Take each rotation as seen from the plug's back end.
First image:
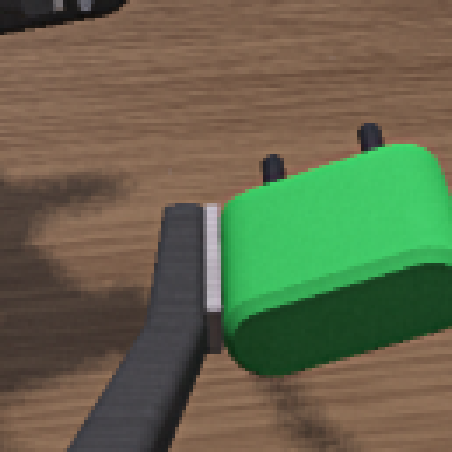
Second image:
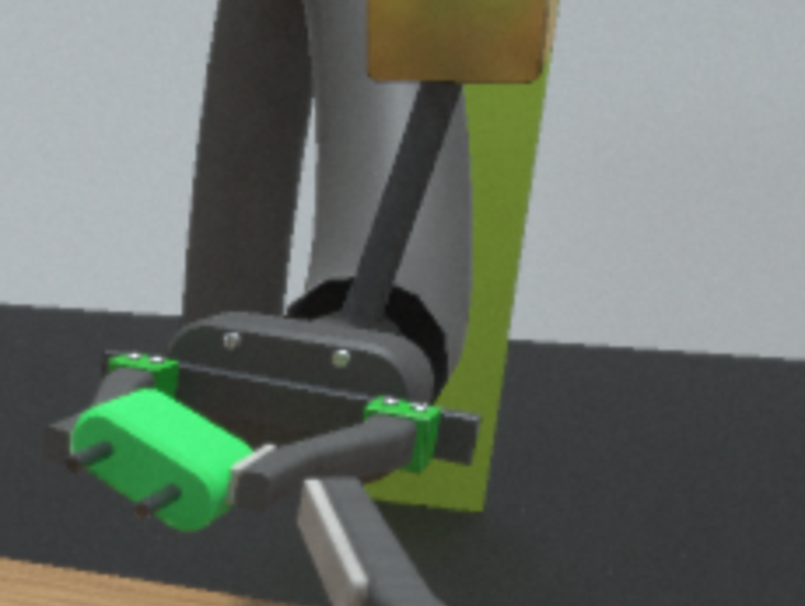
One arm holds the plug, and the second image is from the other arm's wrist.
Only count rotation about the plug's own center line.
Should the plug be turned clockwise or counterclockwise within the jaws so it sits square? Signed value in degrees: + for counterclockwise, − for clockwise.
-20

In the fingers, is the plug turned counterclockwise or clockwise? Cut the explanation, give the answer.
Counterclockwise
